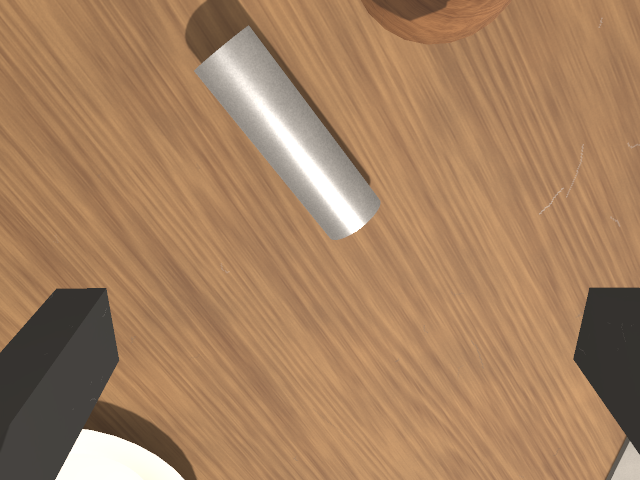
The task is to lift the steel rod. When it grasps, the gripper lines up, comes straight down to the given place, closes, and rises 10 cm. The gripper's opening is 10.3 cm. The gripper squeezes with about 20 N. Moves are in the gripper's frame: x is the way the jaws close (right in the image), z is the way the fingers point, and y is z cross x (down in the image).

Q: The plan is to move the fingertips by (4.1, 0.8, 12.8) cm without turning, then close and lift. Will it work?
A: No

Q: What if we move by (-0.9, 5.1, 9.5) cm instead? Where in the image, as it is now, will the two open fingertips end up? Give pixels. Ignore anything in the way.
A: (188, 303) and (436, 303)

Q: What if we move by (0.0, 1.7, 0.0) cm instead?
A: (124, 387) and (566, 386)
